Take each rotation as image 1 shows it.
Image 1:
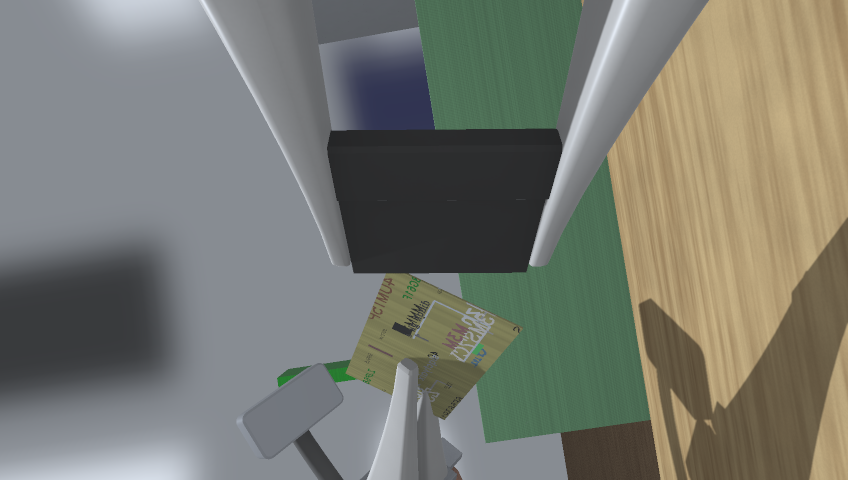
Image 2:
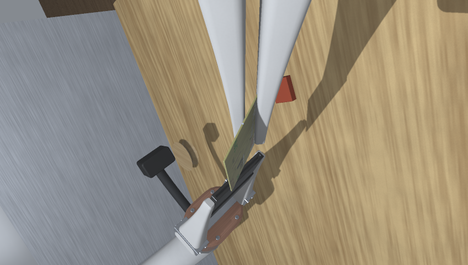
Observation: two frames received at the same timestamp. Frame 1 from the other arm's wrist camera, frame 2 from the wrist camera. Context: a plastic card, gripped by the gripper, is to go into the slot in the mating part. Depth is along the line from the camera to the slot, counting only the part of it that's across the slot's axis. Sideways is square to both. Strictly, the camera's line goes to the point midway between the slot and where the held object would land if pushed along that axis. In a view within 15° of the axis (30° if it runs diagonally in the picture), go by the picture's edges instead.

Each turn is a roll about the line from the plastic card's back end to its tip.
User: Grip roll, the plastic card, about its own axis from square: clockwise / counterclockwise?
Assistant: counterclockwise
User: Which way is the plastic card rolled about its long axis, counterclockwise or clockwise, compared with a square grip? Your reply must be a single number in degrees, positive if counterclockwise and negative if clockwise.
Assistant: +26
